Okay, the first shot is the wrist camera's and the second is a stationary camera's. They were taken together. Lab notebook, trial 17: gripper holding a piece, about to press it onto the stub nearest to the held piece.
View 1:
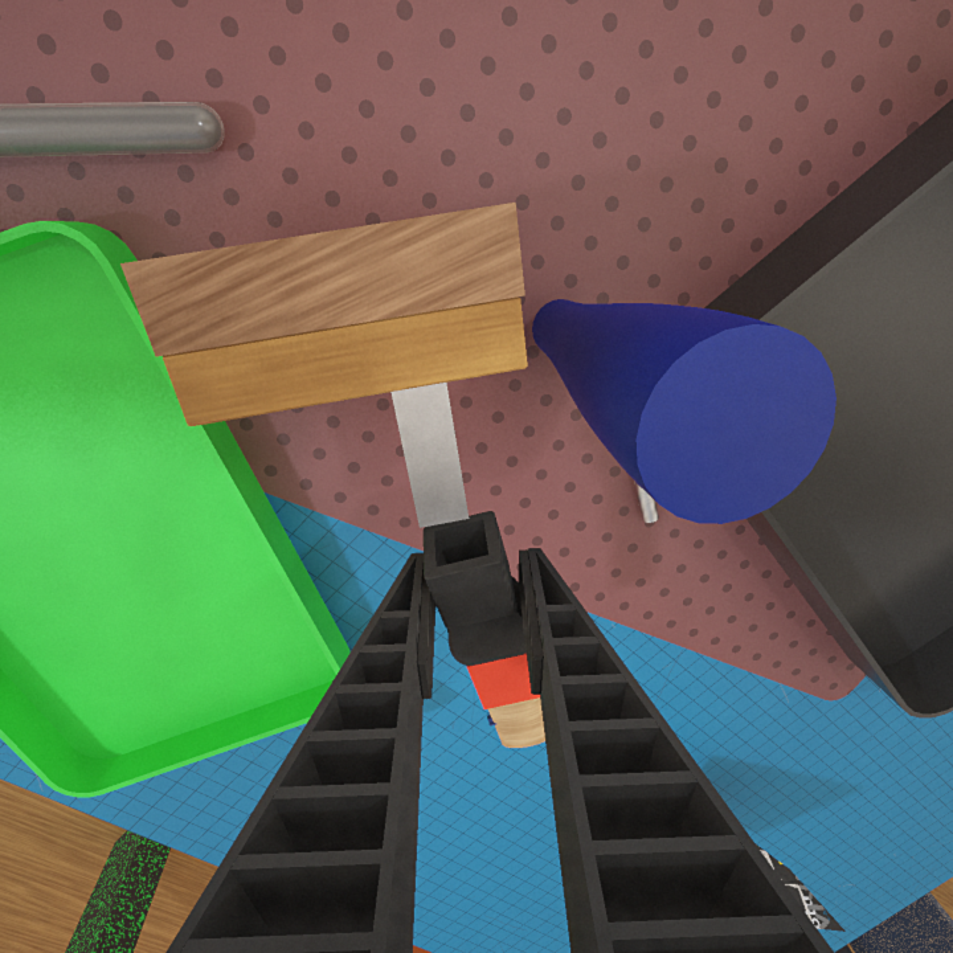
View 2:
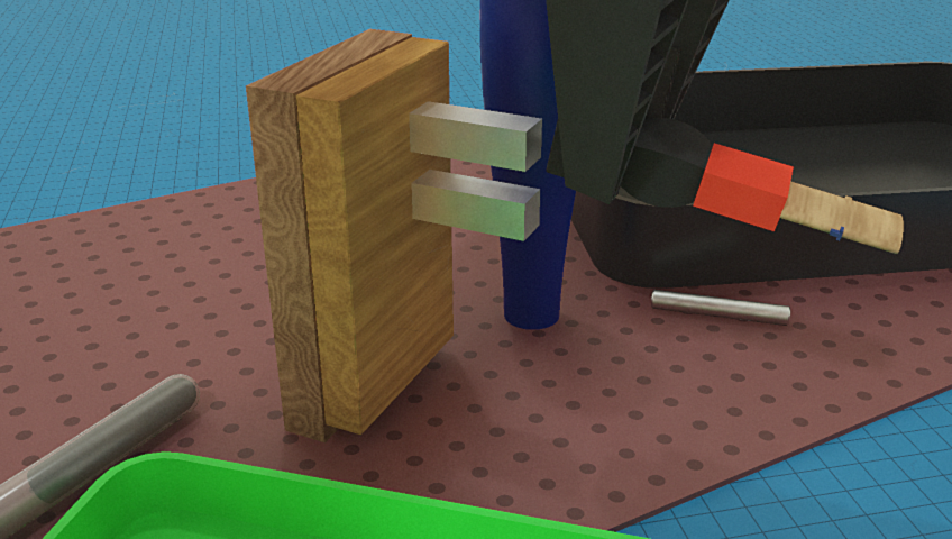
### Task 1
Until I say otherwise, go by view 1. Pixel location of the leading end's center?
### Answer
x=460, y=542
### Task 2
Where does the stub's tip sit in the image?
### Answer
x=442, y=511
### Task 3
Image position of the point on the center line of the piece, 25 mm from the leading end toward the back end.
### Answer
x=484, y=612
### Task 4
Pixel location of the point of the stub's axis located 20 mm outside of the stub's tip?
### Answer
x=456, y=584
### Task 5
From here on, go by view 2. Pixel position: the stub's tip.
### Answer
x=533, y=144
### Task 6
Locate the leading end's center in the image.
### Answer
x=560, y=130
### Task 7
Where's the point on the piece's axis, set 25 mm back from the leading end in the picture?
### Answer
x=653, y=158
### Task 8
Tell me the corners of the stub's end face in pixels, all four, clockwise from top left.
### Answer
x=526, y=131, x=542, y=118, x=541, y=157, x=525, y=171
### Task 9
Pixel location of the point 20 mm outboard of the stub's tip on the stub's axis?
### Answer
x=606, y=156
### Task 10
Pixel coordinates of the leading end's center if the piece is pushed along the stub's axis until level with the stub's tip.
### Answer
x=538, y=126
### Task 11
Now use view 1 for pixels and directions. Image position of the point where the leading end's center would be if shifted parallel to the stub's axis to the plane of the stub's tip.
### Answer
x=456, y=518
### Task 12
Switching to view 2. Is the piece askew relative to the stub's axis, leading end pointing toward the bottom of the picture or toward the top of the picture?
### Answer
up
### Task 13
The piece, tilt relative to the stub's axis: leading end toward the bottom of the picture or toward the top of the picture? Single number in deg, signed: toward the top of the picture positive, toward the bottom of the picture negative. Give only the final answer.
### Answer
+8.1
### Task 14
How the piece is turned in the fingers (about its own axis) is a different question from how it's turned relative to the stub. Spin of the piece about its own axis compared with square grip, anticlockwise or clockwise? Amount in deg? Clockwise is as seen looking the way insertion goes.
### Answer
3.7 degrees clockwise
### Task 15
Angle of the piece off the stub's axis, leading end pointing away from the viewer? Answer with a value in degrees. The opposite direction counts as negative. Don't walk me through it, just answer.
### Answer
-10.9
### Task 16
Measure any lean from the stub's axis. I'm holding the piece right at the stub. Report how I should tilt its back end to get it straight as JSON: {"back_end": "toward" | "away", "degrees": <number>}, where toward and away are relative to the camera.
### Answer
{"back_end": "toward", "degrees": 10.9}
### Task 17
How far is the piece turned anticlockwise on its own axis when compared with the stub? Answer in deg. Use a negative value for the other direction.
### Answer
+4.7
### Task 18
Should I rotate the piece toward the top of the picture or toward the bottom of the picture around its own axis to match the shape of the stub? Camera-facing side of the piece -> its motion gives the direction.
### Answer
up
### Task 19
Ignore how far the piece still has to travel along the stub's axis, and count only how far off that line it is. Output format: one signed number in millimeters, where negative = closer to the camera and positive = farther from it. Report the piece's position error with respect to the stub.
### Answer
1.0
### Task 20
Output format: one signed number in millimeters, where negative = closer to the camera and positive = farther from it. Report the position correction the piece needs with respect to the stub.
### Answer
-1.0
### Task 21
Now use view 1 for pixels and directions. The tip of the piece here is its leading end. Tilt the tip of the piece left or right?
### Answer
Right
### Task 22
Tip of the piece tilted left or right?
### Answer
Left
